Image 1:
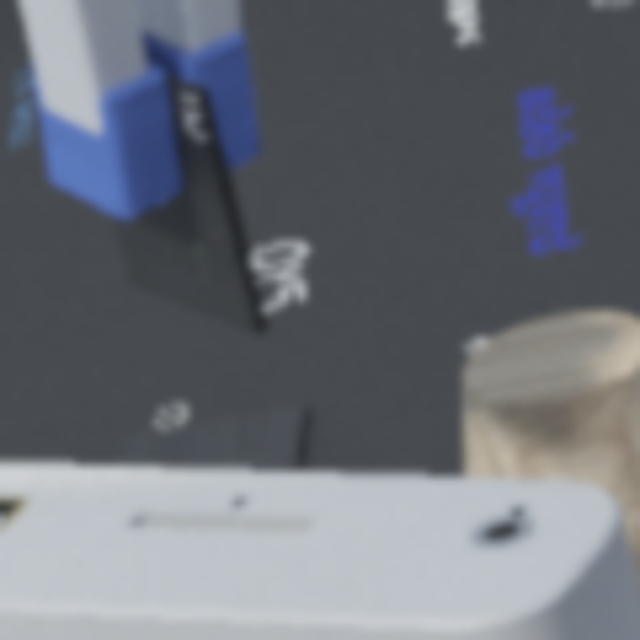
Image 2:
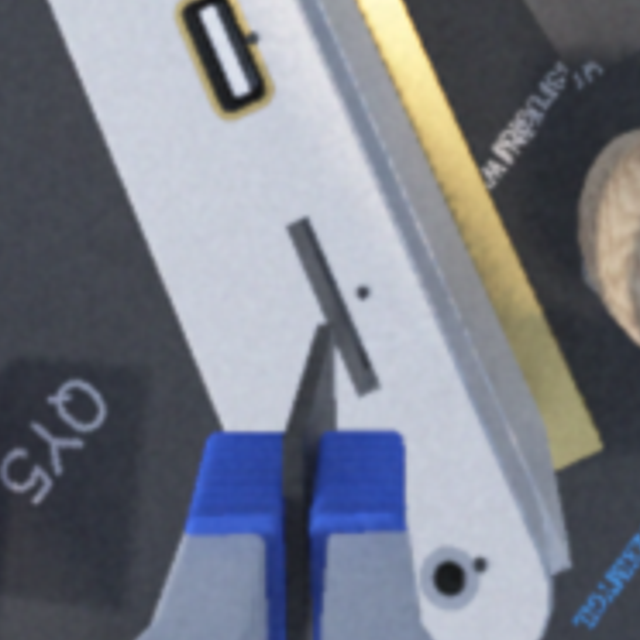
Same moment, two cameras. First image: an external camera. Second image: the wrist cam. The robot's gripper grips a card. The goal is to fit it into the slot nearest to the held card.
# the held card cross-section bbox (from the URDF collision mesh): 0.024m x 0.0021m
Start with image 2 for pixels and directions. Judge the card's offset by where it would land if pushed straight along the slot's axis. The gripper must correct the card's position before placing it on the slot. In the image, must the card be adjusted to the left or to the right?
To the left
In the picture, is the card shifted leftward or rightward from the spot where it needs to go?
It's shifted rightward.
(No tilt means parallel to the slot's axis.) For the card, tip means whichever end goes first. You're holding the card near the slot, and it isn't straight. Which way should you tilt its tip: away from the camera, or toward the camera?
away
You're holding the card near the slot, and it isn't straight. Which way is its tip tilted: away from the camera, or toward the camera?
toward
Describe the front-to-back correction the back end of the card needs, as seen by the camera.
Leaning toward the camera
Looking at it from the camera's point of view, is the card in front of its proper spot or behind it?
behind
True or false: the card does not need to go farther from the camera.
True
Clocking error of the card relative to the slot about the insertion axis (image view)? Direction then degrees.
CW 23.2 deg
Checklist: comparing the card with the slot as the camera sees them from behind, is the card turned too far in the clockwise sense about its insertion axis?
Yes
